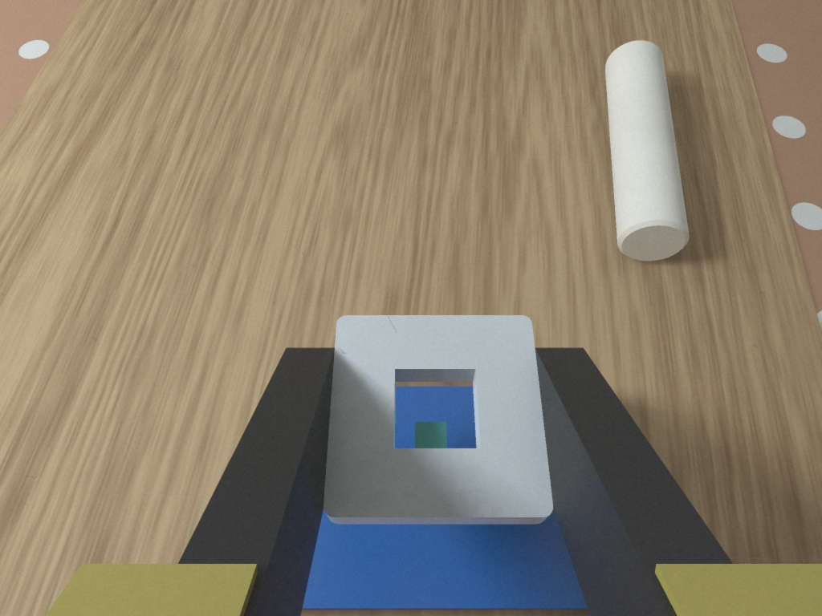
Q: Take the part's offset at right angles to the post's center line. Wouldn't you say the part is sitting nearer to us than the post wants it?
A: No
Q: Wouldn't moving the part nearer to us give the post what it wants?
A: Yes
